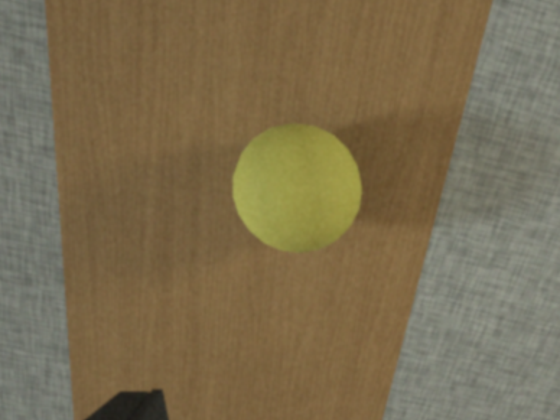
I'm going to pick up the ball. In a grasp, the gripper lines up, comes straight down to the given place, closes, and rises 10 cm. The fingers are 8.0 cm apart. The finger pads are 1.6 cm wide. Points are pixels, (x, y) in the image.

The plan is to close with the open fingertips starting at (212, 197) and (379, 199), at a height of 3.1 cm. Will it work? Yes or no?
Yes
